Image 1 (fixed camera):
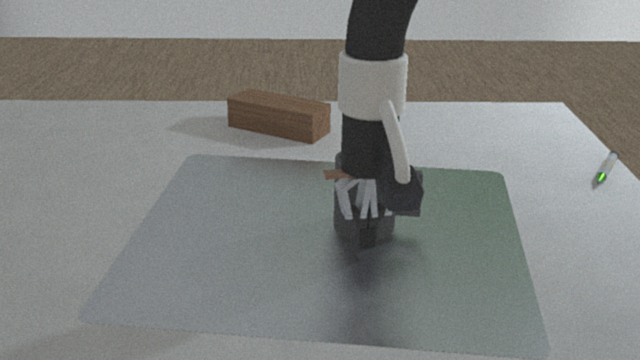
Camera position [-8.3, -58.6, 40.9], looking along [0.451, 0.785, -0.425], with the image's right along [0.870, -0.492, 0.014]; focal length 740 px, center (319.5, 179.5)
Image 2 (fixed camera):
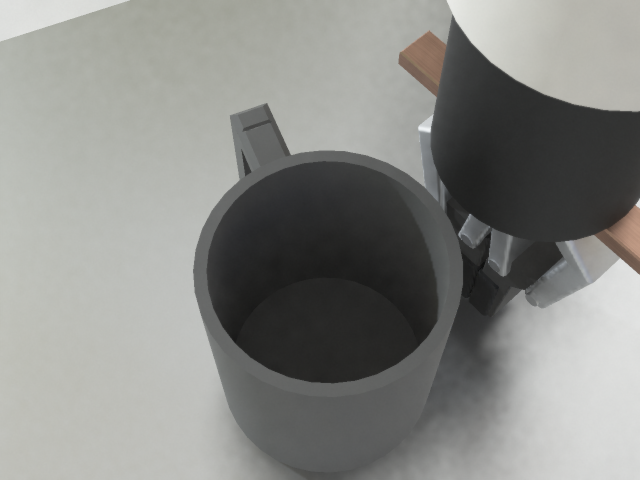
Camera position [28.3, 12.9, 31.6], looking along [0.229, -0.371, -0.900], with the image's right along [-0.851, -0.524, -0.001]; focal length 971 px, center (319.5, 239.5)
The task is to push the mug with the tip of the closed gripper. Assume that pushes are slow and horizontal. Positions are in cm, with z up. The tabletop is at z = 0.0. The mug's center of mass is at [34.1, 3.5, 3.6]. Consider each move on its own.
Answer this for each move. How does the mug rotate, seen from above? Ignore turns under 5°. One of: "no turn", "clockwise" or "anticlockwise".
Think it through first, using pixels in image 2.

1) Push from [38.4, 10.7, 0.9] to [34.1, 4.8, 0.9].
Center of mass: [319, 312]
Path: [87, 458] to [299, 375]
Looking along the push, its line passes 0.8 cm right of the center of mass.
Pushing on the right turns it counterclockwise.
Answer: anticlockwise

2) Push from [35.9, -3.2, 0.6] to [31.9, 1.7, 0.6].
Center of mass: [319, 312]
Path: [374, 173] to [403, 335]
Looking along the push, its line passes 2.9 cm left of the center of mass.
Pushing on the left turns it clockwise.
Answer: clockwise
